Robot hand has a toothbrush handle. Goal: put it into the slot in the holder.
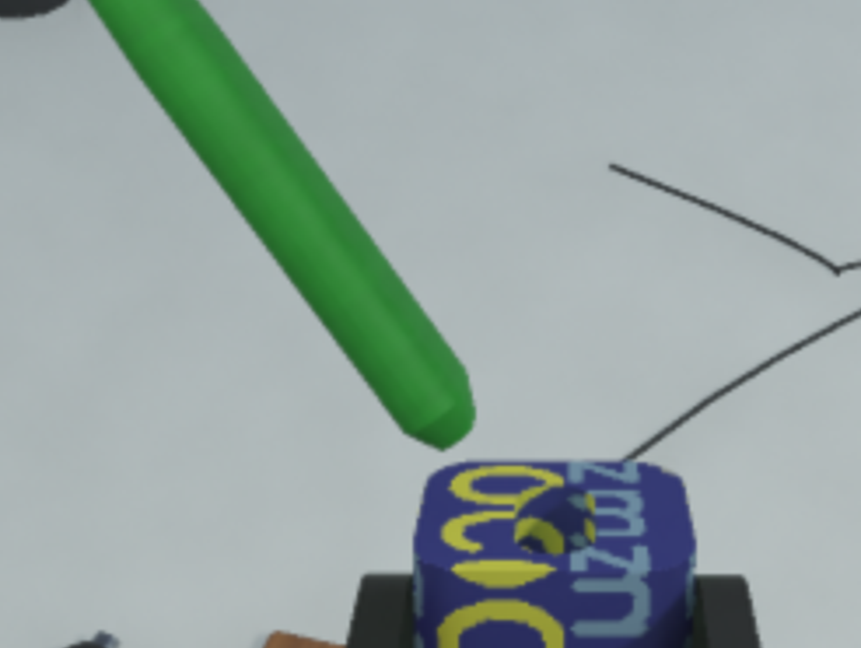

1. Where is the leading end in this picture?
[458, 430]
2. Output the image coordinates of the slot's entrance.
[555, 517]
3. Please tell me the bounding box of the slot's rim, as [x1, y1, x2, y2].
[513, 485, 596, 553]
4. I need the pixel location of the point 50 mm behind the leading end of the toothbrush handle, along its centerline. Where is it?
[163, 27]
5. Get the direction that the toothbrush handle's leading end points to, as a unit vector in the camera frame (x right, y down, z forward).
[0.55, 0.80, 0.23]
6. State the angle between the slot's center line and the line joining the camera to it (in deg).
64.2 degrees
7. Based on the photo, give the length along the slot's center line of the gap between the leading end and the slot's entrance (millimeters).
10.2 mm
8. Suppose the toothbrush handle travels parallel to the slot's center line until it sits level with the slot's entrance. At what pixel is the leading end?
[459, 517]
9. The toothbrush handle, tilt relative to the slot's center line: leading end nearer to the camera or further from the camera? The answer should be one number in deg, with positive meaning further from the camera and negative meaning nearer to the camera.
-5.5
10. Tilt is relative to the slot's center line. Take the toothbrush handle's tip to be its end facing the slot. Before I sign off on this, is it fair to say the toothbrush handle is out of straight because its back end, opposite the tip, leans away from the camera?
Yes
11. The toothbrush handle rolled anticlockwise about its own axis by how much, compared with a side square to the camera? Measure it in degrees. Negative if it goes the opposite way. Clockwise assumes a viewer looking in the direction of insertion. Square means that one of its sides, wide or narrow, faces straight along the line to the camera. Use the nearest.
-13.6
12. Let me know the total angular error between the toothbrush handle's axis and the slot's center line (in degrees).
34.7 degrees
